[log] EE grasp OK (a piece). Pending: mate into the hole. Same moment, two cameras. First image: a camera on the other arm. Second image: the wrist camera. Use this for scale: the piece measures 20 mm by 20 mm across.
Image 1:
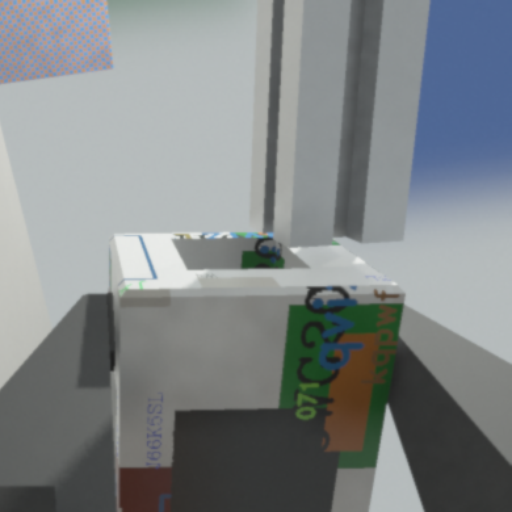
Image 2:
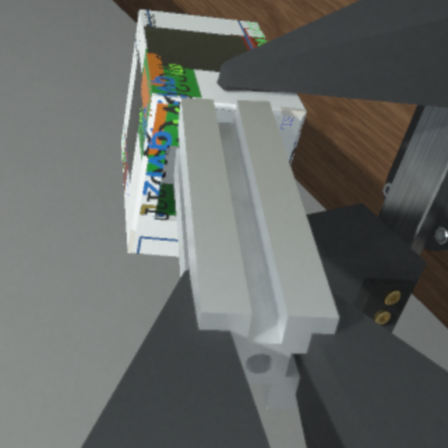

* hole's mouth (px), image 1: (235, 252)
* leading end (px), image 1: (320, 233)
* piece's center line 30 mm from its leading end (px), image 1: (333, 56)
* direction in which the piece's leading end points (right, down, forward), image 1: [0.04, 0.95, 0.32]
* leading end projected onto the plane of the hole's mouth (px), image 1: (318, 252)
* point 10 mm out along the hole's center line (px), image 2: (206, 208)
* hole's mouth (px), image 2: (202, 187)
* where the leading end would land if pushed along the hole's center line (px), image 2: (217, 132)
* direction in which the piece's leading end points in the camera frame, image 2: [0.04, -0.63, 0.78]
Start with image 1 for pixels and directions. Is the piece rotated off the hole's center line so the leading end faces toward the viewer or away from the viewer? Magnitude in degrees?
toward, 2°
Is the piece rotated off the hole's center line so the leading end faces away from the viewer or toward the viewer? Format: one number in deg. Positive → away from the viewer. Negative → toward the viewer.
-2
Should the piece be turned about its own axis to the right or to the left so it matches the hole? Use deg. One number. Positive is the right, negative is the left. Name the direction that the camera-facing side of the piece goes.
-5
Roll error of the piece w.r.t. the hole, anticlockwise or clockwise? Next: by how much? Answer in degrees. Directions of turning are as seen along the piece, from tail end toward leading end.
anticlockwise, 5°
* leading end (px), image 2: (219, 139)
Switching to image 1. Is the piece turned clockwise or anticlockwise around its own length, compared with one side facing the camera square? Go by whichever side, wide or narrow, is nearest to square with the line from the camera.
anticlockwise
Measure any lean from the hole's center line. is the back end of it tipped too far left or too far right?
left
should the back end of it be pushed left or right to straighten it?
right
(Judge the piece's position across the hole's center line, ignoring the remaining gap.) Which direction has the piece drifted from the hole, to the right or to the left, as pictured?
It has drifted to the right.
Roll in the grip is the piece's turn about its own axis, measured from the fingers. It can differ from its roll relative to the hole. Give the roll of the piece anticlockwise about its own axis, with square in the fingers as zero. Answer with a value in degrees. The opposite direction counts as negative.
0
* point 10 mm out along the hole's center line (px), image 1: (239, 198)
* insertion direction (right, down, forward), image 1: [0.01, 0.93, 0.36]
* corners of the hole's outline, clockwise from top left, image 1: (170, 238), (276, 237), (311, 268), (187, 270)
